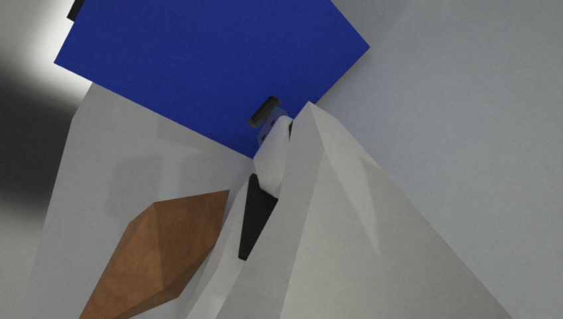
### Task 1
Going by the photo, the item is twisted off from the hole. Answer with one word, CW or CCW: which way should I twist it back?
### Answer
CW
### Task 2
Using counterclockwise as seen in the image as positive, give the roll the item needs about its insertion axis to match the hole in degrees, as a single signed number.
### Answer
-10
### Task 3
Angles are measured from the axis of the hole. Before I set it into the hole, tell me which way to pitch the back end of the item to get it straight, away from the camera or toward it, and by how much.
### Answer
Away from the camera by 9°
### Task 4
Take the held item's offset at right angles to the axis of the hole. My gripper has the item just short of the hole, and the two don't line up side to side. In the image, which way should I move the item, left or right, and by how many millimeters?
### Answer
Left, 1 mm
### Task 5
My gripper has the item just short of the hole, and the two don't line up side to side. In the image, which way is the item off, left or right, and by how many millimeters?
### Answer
Right, 1 mm
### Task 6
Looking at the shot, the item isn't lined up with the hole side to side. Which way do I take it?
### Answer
Left
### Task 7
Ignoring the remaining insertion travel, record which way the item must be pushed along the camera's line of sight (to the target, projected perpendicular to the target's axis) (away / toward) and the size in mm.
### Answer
Toward, 1 mm
